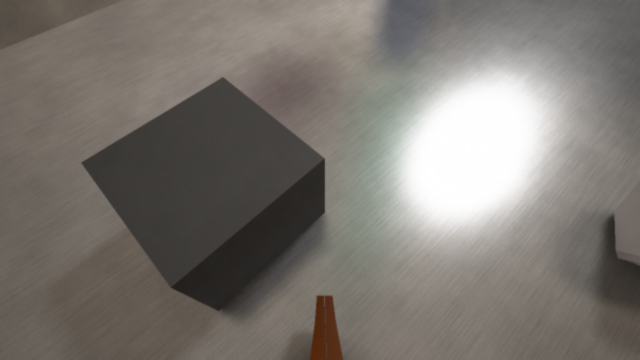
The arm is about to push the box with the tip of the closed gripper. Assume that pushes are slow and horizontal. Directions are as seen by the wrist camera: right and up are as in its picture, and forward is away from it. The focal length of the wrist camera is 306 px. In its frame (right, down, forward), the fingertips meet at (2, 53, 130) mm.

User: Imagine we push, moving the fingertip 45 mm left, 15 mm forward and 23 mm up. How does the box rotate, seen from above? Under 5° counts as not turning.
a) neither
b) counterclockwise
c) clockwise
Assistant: c

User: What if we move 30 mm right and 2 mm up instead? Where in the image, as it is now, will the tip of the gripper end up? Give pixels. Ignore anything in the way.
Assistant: (395, 301)

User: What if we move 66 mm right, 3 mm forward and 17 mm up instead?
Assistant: (476, 262)
